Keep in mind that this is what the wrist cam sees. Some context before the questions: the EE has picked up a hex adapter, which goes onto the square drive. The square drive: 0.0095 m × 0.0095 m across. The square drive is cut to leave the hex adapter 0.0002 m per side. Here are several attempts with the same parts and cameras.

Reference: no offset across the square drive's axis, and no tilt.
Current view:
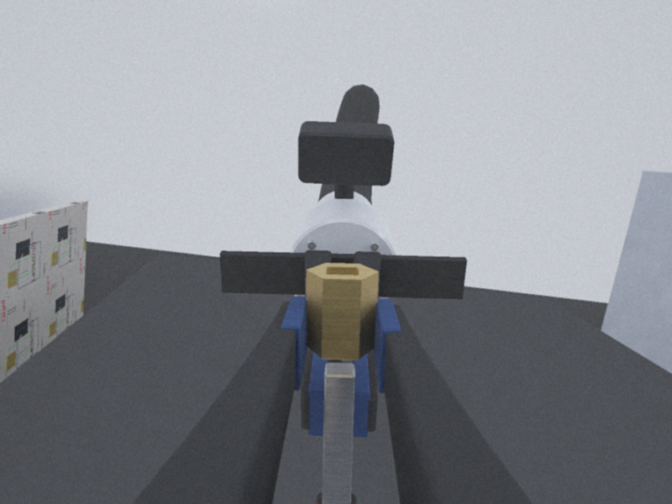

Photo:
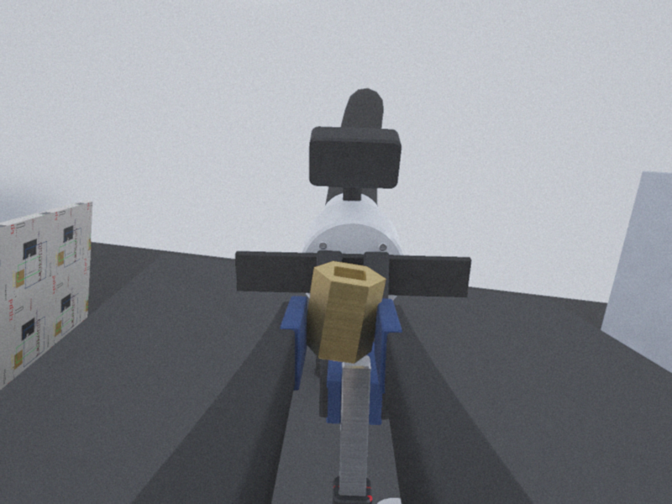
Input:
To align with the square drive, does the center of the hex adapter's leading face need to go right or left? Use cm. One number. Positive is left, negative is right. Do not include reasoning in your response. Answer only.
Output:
-0.65

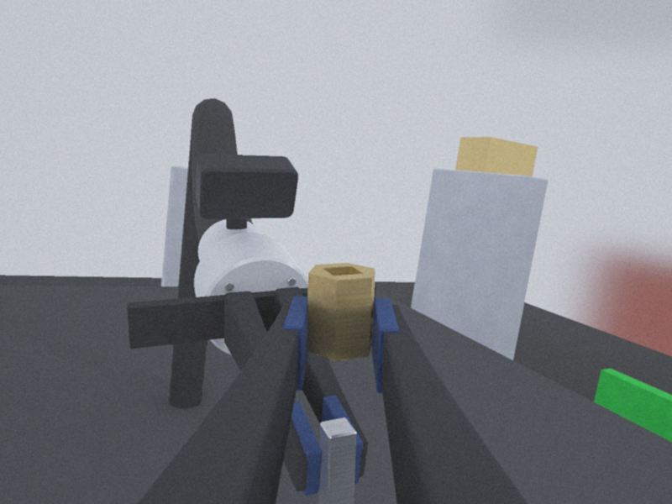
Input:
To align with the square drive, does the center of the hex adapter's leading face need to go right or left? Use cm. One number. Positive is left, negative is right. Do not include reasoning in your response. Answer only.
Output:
0.00

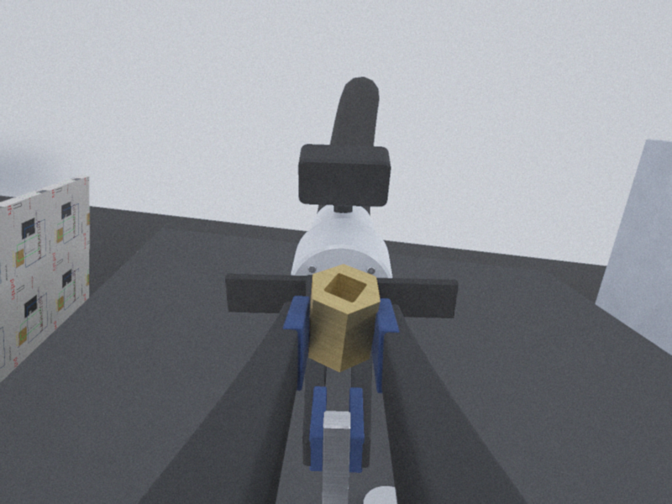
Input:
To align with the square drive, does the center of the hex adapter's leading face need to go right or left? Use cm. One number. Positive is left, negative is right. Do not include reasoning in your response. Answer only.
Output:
-0.02

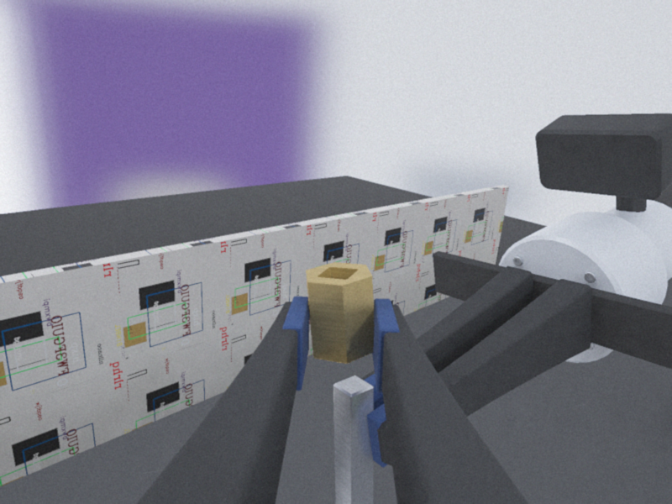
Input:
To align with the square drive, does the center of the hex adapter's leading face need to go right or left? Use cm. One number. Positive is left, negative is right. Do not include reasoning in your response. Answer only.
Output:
-0.32

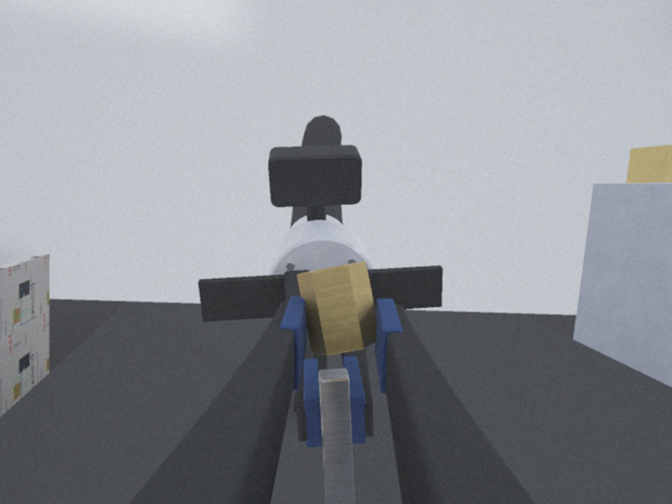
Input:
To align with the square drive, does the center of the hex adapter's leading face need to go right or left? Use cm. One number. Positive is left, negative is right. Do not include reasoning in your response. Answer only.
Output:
0.44

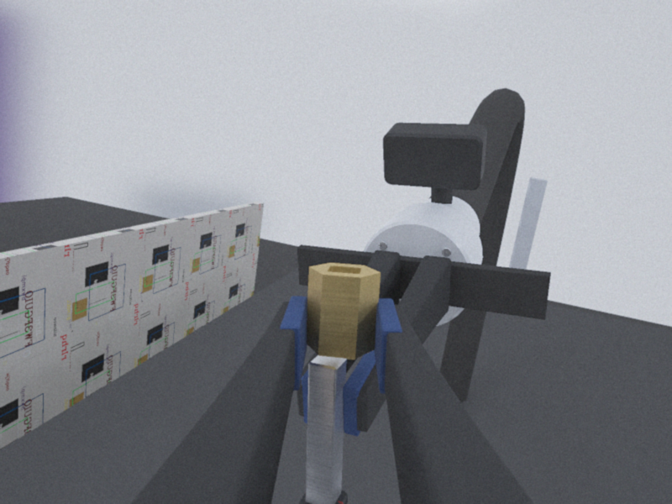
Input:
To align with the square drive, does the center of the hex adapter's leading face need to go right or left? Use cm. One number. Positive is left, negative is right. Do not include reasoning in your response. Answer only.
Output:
0.36

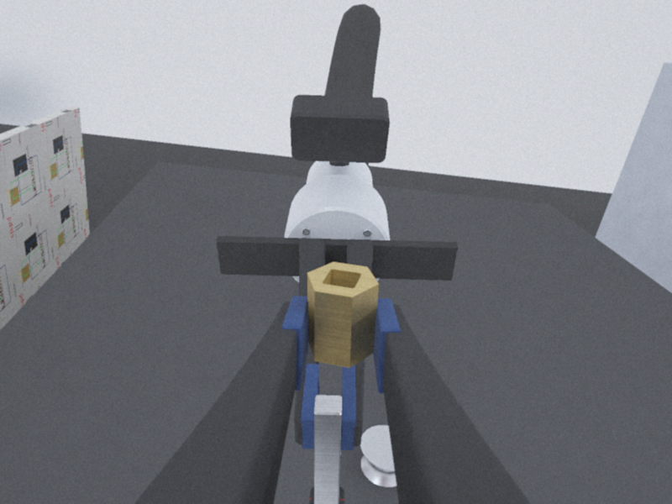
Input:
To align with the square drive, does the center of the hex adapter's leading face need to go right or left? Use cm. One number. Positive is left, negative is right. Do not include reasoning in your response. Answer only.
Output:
0.37
